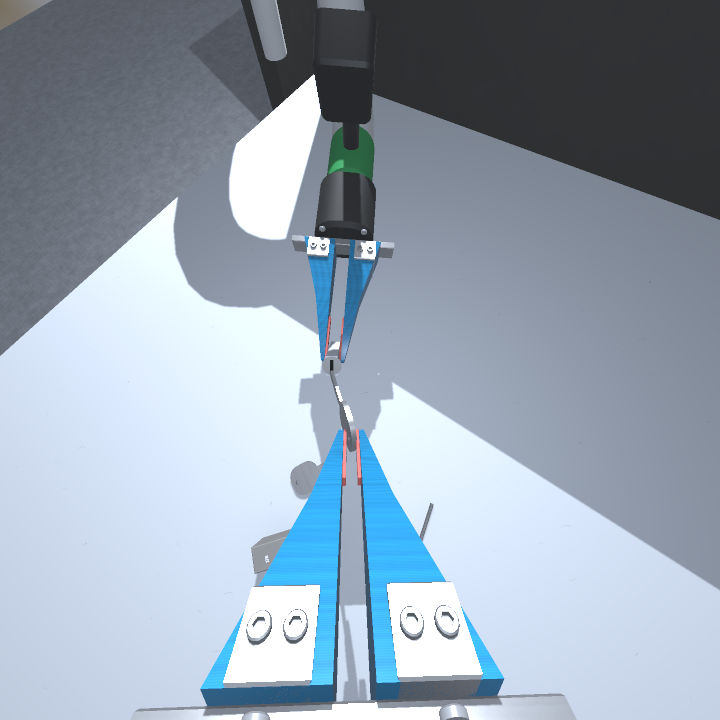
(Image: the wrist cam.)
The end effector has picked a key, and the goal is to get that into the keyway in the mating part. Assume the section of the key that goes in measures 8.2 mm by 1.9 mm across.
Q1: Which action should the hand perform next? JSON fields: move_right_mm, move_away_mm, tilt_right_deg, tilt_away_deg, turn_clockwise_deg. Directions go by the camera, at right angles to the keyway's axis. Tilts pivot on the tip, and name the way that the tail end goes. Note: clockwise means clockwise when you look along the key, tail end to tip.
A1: {"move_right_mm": -0.4, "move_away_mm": -2.1, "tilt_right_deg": -22, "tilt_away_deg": -27, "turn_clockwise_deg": 1}

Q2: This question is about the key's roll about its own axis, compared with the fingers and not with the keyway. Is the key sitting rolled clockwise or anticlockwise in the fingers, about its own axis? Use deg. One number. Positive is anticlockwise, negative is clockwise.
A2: -3
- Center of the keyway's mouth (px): (331, 365)
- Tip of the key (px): (331, 371)
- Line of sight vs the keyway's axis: 16°
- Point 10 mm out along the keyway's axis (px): (330, 369)
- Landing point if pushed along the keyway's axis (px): (331, 368)
